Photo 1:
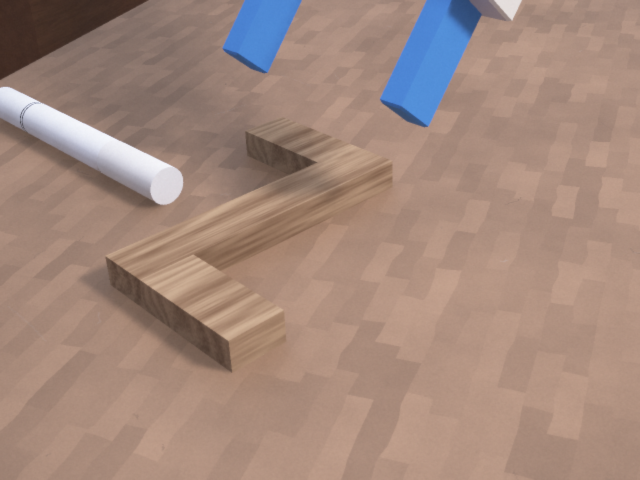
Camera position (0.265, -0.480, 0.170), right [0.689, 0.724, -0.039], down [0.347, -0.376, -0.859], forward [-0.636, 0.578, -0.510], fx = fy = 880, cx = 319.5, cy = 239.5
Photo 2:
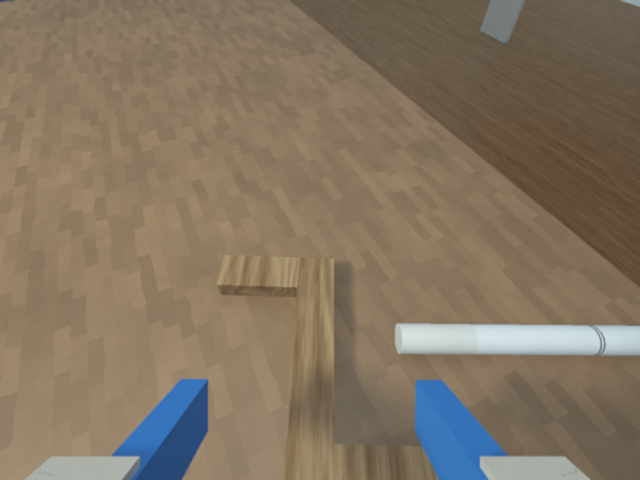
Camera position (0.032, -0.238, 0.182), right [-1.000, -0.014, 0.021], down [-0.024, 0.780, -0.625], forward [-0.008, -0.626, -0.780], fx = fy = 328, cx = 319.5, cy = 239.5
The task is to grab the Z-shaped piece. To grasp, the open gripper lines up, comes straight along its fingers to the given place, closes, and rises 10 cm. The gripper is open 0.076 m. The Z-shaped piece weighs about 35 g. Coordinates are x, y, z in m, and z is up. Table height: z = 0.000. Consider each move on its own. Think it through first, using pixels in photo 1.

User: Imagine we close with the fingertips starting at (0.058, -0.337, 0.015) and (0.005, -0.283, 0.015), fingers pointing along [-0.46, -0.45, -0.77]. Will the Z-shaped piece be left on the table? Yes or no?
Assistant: Open fingertips: (222, 263) and (244, 164)
Their height above the table: 0.015 m
Way in: a finger hits the Z-shaped piece at (239, 284).
Answer: Yes

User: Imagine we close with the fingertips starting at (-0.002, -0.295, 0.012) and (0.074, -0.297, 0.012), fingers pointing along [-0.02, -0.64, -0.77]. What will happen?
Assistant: Open fingertips: (212, 174) and (339, 241)
Their height above the table: 0.012 m
Way in: clear.
The fingers overlap it by 0.008 m from their tips.
Width at the pads: 0.021 m
Once gripped, the pads press on it head-on.
Weight: about 35 g
Center of mass: (262, 218)
The pads can hold that.
Answer: It's held firmly, and lifts cleanly.

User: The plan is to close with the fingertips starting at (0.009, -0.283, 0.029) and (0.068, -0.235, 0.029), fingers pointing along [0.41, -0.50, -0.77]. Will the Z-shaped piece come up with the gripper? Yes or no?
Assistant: Open fingertips: (248, 133) and (442, 136)
Their height above the table: 0.029 m
Way in: clear.
Between the pads: nothing. They close 0.015 m short of it.
Answer: No

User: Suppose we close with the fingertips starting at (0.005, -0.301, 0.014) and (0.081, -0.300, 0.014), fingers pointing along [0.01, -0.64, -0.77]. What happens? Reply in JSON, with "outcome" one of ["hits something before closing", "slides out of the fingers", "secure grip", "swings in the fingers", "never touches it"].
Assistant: Open fingertips: (210, 180) and (348, 246)
Their height above the table: 0.014 m
Way in: clear.
The fingers overlap it by 0.005 m from their tips.
Width at the pads: 0.021 m
Once gripped, the pads press on it head-on.
Weight: about 35 g
Center of mass: (262, 218)
The pads can hold that.
Answer: {"outcome": "secure grip"}

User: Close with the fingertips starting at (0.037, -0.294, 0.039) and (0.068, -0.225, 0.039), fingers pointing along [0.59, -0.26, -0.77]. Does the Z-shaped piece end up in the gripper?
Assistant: Open fingertips: (272, 138) and (460, 105)
Their height above the table: 0.039 m
Way in: clear.
Between the pads: nothing. They close 0.032 m to the side of it.
Answer: No.
